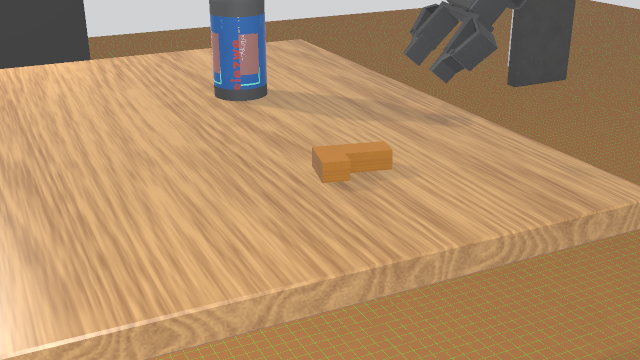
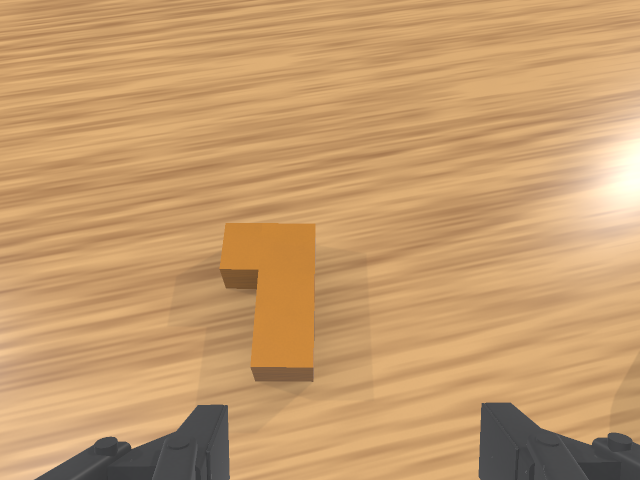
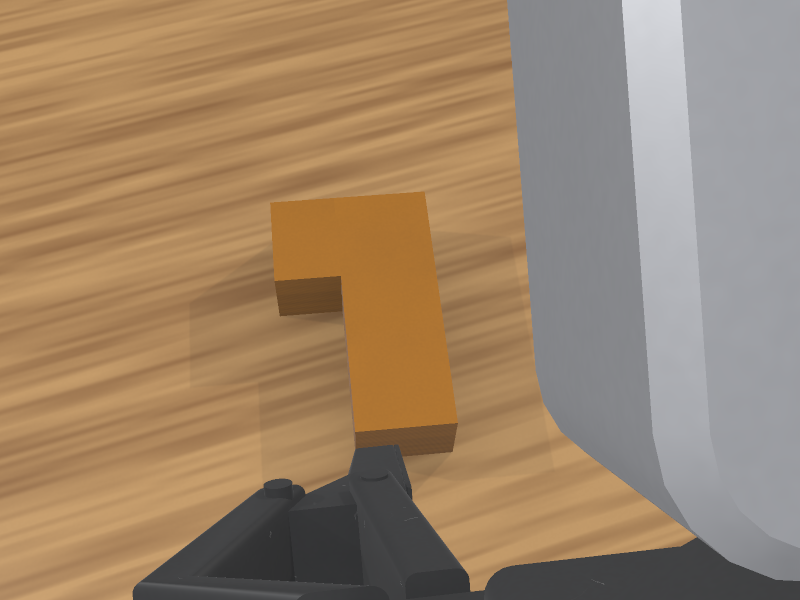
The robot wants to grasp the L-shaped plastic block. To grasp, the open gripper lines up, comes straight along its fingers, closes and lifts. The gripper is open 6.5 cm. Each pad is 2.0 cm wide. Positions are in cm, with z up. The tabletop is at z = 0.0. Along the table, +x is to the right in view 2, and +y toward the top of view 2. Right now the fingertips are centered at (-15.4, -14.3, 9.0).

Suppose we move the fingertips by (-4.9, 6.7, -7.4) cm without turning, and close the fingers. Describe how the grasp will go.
A finger hits the L-shaped plastic block on the way in.
